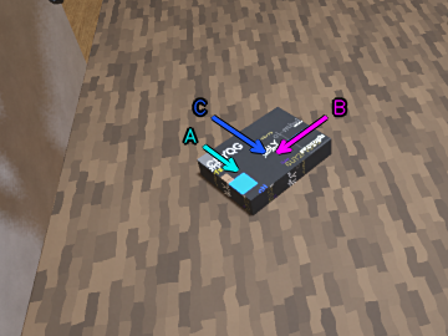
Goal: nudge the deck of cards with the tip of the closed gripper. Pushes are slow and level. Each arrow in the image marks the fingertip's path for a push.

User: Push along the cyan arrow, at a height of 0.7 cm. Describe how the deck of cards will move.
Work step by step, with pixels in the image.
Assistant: The push goes from (205, 147) to (235, 169).
In the image, it goes mostly right.
The center of mass is at (266, 156).
The push's line passes below the center of mass.
Pushing right, below the center of mass, turns it counterclockwise.
Answer: It slides, and turns counterclockwise by about 20° (seen from above).
